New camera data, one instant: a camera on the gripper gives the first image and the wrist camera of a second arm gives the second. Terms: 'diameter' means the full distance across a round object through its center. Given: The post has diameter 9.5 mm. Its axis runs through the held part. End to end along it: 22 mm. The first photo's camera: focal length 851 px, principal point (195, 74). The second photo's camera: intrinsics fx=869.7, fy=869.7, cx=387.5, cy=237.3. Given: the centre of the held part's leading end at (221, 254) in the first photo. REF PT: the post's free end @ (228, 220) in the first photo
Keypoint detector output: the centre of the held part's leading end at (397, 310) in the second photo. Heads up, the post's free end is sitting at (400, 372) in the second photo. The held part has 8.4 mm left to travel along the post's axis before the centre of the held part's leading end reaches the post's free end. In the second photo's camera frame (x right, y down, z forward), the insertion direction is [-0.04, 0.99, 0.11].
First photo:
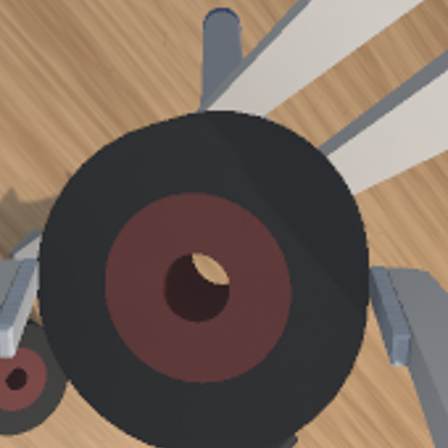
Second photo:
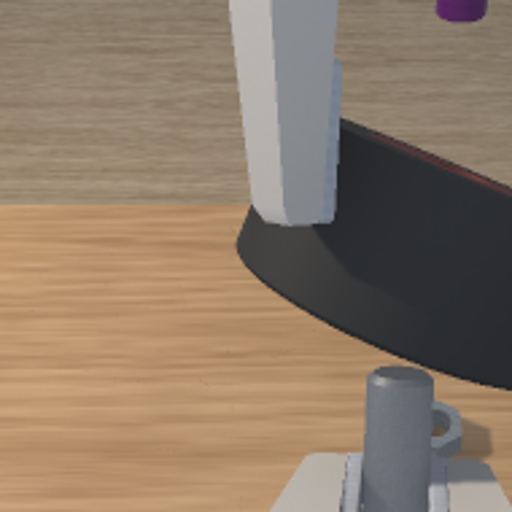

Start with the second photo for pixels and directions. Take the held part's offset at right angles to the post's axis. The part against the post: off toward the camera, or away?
away
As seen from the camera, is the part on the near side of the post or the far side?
far
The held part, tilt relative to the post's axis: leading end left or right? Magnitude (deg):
21° left
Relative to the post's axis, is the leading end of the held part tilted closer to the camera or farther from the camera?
Farther
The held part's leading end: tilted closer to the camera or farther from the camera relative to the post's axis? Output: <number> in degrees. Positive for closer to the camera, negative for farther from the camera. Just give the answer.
-2
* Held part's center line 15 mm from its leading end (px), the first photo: (204, 276)
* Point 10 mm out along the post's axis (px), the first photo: (229, 249)
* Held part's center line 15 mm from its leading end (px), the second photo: (439, 213)
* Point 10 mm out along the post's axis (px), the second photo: (403, 302)
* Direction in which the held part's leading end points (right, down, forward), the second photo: [-0.39, 0.91, 0.14]
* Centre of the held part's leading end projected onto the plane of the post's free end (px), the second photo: (395, 368)
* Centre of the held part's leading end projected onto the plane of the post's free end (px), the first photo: (220, 230)
